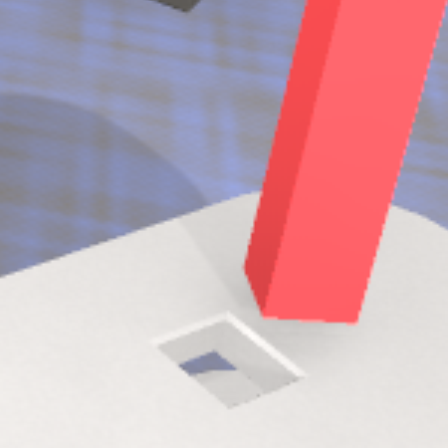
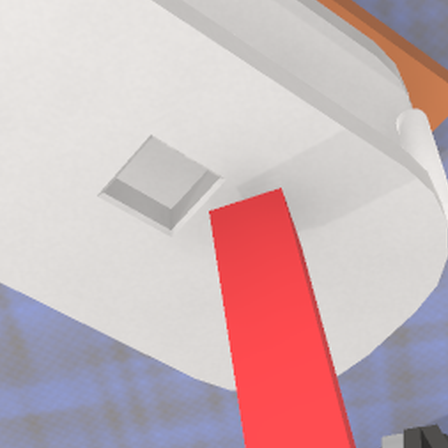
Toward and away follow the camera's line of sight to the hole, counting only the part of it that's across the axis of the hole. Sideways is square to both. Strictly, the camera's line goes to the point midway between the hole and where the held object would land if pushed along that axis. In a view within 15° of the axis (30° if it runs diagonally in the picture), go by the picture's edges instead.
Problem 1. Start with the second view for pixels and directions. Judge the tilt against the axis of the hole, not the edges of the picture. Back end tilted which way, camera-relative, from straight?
Toward the camera.

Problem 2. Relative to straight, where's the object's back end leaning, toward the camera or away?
It's leaning toward the camera.

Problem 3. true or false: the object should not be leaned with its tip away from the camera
true

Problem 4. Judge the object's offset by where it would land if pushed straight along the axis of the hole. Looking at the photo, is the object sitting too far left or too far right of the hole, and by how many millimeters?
Too far right, 11.9 mm

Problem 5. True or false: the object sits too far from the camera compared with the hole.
True

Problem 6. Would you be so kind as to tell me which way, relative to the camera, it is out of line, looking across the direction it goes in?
Away from the camera

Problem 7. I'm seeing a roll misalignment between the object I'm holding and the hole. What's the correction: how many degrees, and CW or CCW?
35° CCW

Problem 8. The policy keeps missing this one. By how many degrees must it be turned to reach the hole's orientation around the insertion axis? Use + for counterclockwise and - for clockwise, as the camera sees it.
35°

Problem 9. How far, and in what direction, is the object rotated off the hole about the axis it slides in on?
35 degrees clockwise

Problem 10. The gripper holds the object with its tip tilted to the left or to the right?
The tip is tilted to the left.

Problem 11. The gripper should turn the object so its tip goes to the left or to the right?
So the tip goes to the right.
